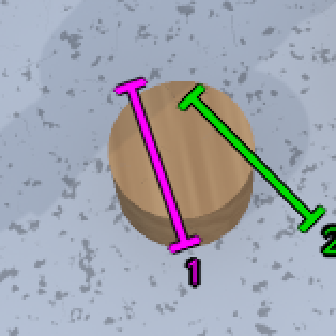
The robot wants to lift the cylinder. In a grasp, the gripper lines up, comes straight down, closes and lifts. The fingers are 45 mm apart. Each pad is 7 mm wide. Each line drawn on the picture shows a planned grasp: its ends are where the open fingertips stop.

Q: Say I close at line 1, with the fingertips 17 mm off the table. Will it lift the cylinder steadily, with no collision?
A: Yes
